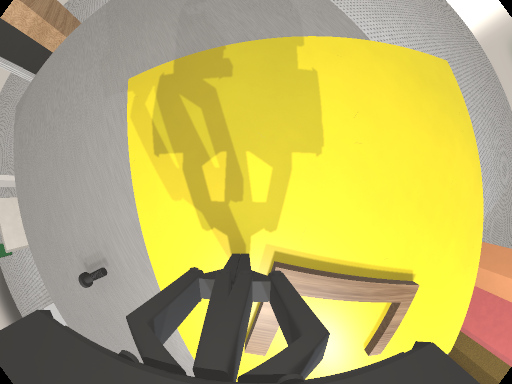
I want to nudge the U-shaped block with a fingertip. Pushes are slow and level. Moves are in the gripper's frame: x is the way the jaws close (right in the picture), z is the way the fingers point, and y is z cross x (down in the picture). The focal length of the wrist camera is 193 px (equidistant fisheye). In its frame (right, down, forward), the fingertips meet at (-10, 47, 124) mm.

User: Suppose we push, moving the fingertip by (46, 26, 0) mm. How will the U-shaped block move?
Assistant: It slides along with almost no turn.

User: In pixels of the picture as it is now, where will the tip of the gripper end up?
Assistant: (305, 292)

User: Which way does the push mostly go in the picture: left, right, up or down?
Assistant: right
